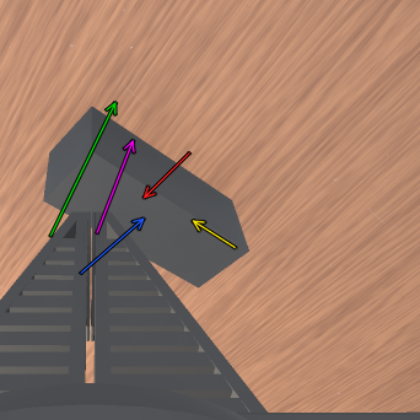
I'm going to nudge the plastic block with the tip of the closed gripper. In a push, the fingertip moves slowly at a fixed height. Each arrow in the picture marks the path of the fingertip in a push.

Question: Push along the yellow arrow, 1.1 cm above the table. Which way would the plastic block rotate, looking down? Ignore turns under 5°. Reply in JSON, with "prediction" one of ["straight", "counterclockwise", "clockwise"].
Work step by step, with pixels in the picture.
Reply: The push goes from (235, 247) to (193, 221).
In the picture, it goes mostly left.
The center of mass is at (147, 200). Projected to the push's height, it's at (146, 191).
The push's line passes through the center of mass.
Pushing left, through the center of mass, slides it with almost no turn.
Answer: {"prediction": "straight"}
